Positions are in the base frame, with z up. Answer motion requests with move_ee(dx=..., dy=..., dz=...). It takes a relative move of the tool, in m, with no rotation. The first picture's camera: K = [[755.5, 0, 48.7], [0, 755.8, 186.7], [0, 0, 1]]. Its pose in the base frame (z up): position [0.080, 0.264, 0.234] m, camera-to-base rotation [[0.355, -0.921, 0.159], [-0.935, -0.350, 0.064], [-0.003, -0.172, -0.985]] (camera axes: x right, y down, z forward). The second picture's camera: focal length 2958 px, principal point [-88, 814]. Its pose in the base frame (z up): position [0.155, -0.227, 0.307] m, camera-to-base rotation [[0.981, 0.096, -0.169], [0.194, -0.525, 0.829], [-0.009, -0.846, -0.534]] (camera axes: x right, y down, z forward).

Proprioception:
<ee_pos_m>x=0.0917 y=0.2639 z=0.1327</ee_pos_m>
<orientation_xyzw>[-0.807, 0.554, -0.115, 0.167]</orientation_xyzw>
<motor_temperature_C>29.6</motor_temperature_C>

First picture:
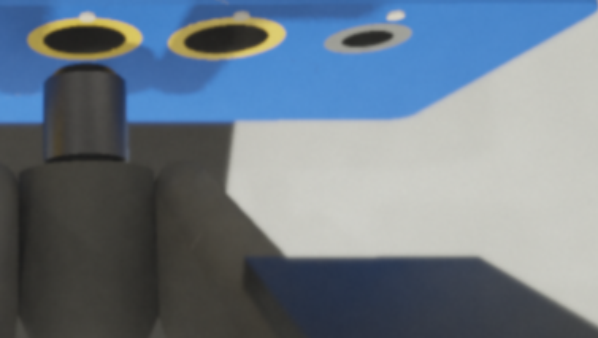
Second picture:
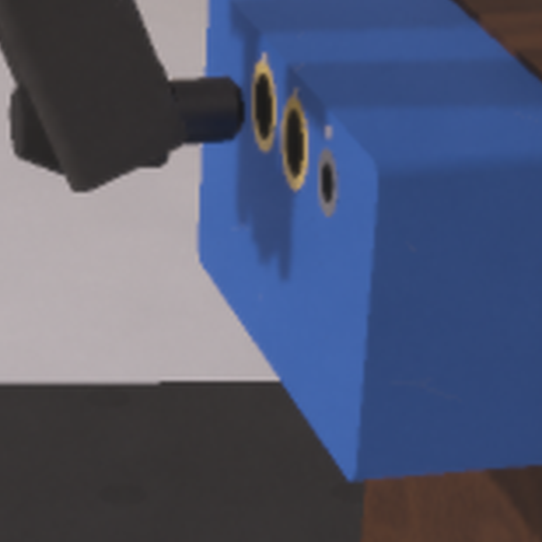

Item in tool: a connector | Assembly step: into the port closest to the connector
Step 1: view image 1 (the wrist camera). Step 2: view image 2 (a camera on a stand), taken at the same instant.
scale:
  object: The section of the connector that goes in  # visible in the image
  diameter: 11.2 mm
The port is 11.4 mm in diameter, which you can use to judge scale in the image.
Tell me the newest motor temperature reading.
29.6 C
